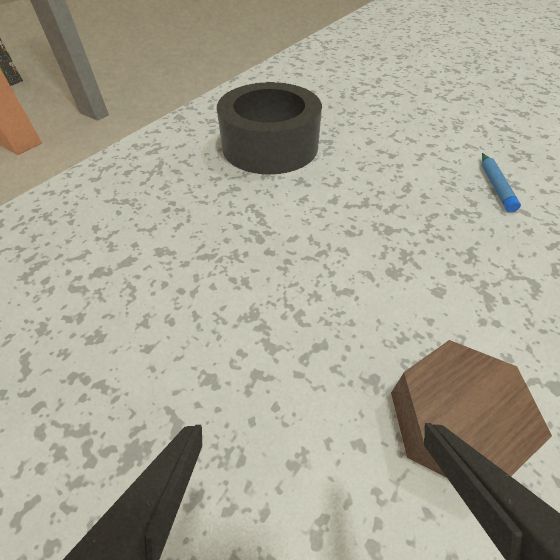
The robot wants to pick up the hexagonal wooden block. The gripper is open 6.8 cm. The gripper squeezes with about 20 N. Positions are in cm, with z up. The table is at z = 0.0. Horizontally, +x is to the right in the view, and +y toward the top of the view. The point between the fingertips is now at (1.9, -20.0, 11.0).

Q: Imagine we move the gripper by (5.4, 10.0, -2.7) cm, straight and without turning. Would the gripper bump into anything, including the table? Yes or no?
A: No

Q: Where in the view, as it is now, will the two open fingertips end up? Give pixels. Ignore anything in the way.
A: (335, 255) and (461, 255)

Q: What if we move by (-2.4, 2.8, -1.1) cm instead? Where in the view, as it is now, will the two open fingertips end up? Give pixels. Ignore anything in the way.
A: (154, 366) and (332, 365)
